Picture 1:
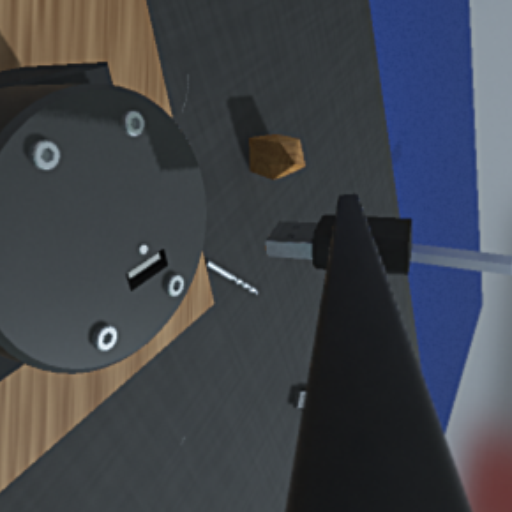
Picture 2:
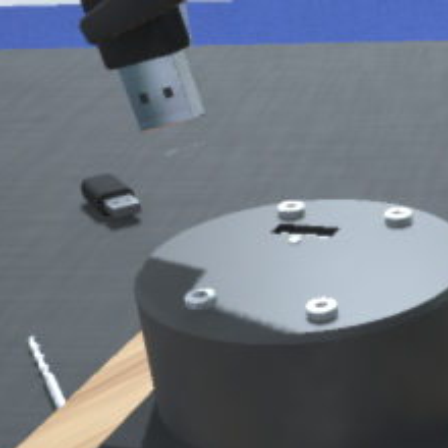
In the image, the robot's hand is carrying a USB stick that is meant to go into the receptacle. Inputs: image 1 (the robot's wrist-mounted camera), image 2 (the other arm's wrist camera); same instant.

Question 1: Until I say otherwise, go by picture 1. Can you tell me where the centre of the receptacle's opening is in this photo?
(148, 269)
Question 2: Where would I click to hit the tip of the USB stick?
(272, 238)
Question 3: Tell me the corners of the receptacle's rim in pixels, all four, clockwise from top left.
(125, 273), (164, 247), (168, 265), (130, 292)
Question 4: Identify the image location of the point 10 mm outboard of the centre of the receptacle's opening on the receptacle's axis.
(181, 275)
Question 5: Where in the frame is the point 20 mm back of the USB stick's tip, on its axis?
(350, 242)
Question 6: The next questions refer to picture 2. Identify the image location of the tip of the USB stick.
(173, 123)
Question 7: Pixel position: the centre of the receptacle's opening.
(305, 230)
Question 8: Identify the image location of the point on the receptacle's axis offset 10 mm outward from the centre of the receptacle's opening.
(299, 179)
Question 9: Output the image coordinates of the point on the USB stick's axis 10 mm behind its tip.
(153, 69)
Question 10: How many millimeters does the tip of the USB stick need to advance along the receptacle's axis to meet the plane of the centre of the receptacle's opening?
18.5 mm
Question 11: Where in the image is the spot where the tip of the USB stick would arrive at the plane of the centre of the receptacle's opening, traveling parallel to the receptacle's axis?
(189, 218)
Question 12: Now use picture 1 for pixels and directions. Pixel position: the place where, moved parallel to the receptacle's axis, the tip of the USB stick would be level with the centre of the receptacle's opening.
(215, 230)
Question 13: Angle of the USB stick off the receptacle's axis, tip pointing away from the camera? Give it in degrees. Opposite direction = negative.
-14
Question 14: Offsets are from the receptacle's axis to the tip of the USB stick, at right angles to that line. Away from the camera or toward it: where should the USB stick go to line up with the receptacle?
Toward it
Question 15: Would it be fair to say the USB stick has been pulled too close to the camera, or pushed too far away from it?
pushed
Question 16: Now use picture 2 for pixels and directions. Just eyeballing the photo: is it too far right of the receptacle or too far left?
It's too far left.
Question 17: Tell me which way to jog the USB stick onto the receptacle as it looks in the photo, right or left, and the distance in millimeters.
Right, 21.3 millimeters
